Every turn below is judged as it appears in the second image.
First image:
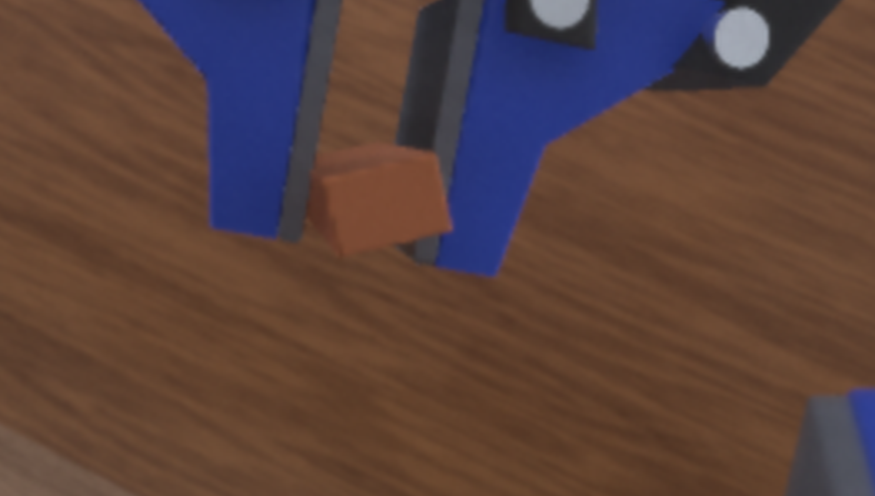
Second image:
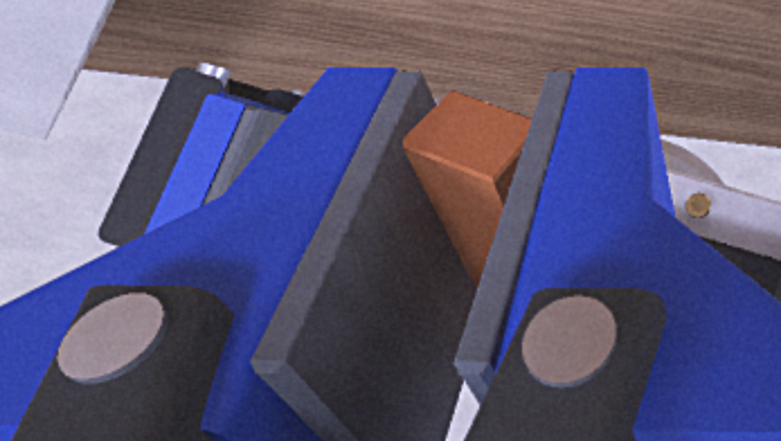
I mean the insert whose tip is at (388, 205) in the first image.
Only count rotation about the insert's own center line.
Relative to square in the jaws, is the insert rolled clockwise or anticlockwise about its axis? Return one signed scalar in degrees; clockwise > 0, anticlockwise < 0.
23
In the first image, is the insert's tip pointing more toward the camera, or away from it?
Toward
